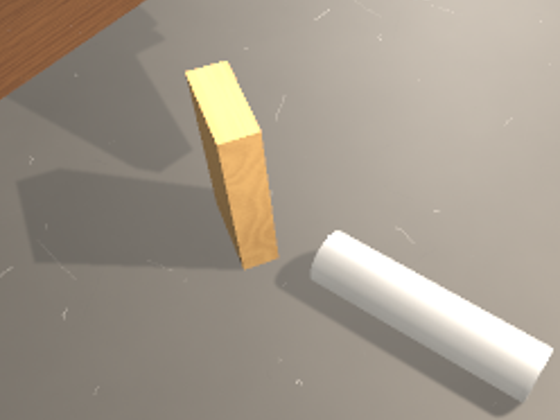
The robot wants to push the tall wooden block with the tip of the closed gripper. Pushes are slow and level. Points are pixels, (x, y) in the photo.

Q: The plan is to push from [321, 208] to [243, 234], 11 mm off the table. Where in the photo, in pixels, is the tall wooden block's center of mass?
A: [235, 172]

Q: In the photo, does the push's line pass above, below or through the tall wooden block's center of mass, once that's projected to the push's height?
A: Below it

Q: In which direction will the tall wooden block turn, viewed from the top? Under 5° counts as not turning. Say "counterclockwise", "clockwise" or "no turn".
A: clockwise
